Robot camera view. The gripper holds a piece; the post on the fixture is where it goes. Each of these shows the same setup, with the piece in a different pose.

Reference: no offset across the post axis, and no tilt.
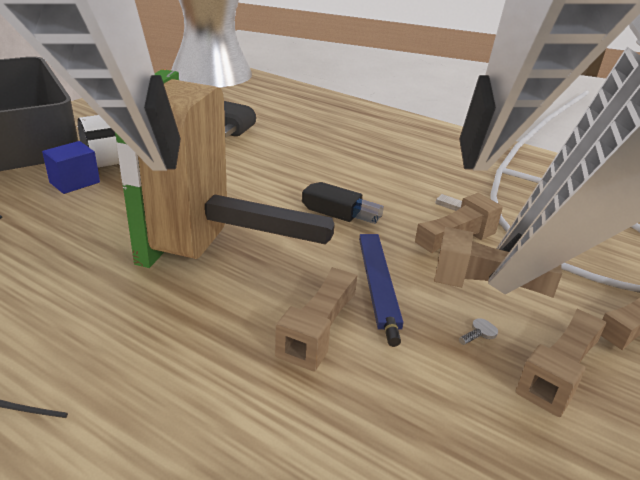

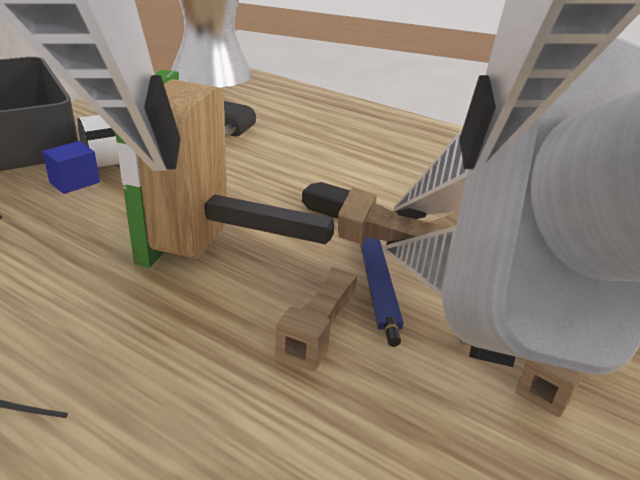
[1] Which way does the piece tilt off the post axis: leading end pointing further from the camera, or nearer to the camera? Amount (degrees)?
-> Further, 4°
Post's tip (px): (332, 232)

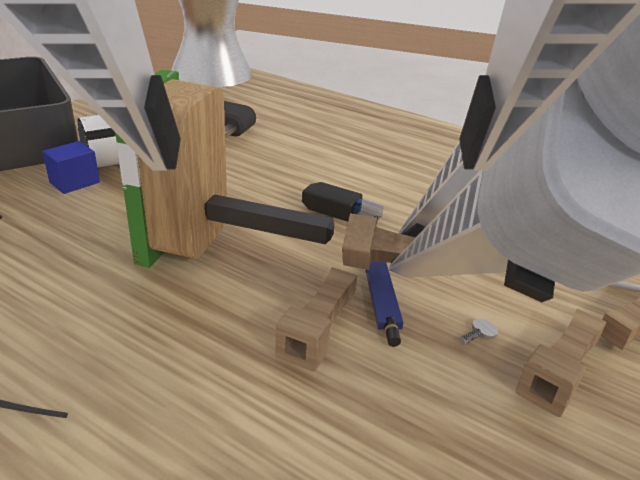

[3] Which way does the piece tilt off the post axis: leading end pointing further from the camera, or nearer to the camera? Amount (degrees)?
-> Nearer, 2°
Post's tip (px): (332, 232)

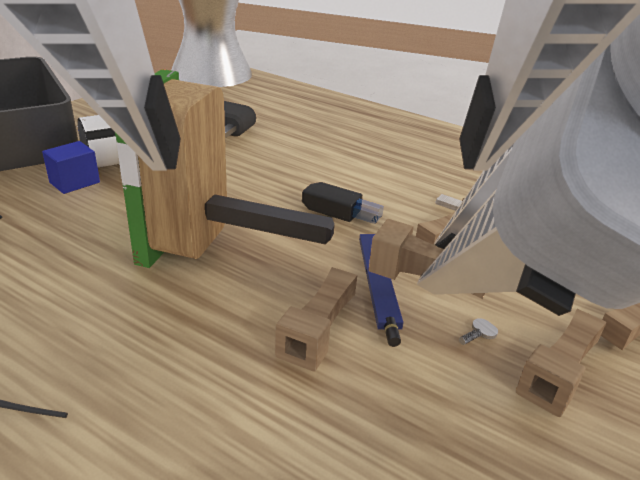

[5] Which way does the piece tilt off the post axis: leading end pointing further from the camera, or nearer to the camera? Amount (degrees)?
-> Further, 8°
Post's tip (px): (332, 232)

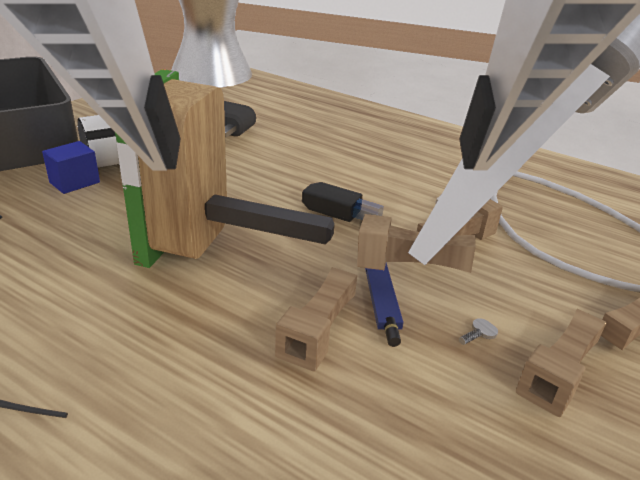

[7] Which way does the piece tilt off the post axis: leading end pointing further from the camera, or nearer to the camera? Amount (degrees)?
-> Nearer, 1°
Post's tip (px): (332, 232)

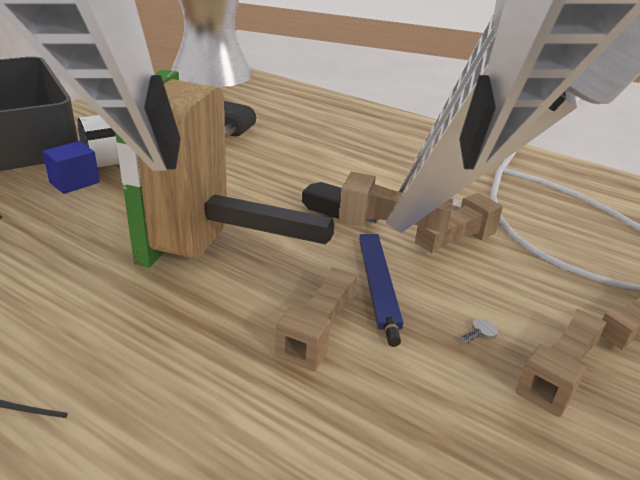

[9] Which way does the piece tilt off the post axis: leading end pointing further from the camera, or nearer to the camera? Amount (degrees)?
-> 0°
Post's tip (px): (332, 232)

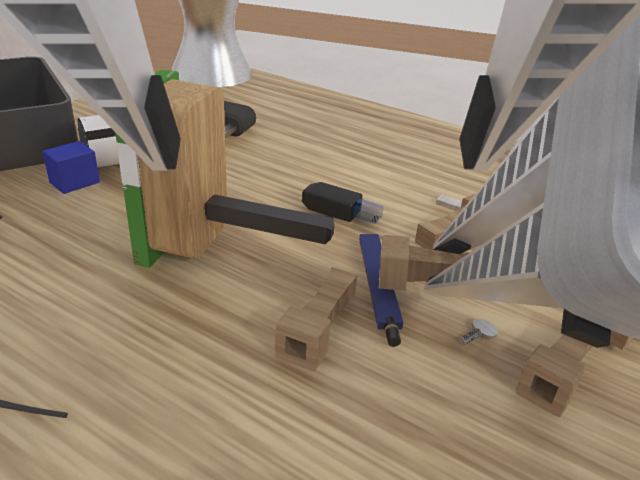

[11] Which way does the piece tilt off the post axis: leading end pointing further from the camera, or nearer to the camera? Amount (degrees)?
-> Nearer, 4°
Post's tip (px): (332, 232)

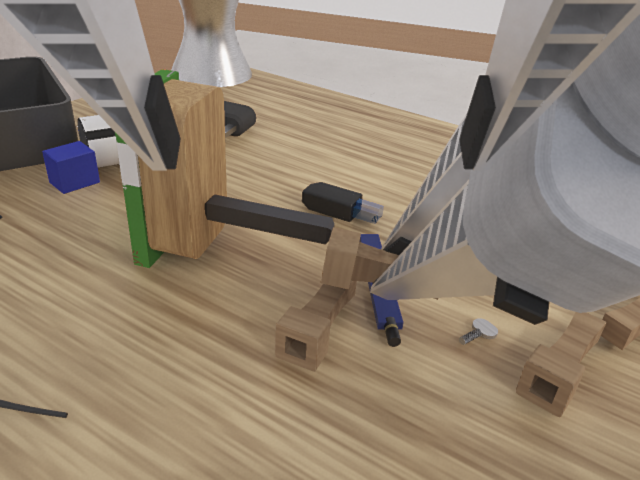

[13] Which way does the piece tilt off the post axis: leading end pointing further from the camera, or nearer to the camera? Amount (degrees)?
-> Nearer, 8°
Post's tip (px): (332, 232)
